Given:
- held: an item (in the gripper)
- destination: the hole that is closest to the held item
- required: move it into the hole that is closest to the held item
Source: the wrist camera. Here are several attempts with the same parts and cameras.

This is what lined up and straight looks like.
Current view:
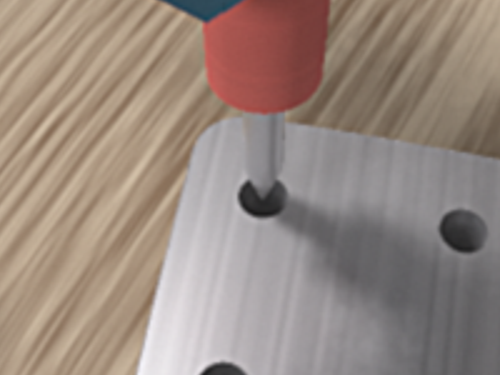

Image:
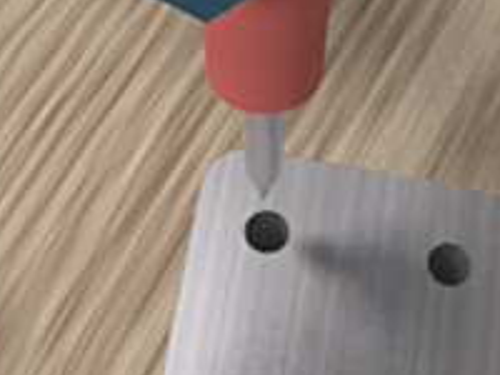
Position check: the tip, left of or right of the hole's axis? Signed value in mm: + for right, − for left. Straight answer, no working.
-0.9
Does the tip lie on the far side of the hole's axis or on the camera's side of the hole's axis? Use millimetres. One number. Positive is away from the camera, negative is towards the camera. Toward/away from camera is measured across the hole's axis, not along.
0.9
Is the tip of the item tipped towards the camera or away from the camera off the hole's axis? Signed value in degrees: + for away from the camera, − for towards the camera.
-8
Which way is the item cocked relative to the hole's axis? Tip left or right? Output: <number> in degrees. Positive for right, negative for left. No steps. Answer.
2
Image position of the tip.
(263, 196)
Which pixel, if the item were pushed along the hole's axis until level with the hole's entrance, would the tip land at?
(260, 225)
